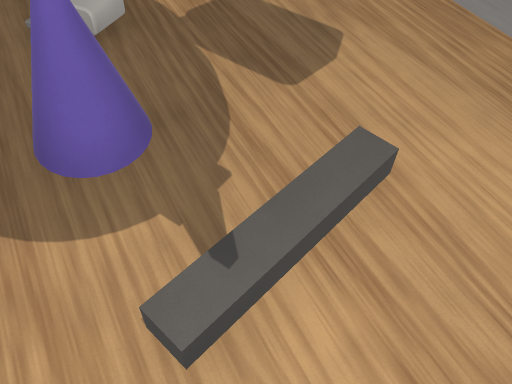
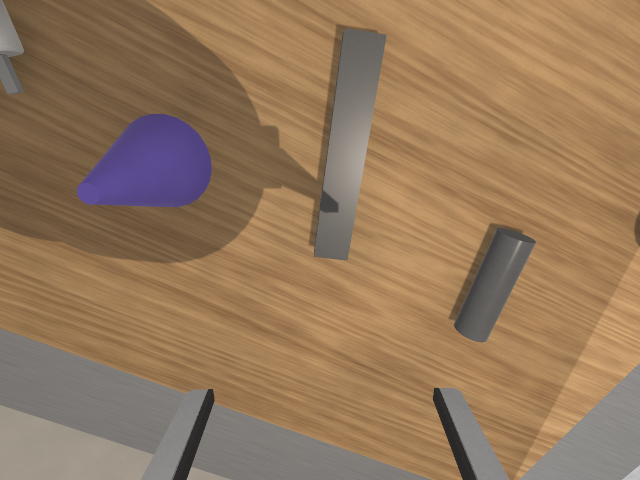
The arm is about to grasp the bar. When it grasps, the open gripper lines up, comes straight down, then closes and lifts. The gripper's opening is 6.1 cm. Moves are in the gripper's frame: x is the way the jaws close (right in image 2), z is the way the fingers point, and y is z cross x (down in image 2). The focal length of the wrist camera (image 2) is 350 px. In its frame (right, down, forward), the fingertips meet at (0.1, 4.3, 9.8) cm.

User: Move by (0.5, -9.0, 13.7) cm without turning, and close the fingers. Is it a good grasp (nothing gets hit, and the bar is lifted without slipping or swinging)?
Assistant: Yes
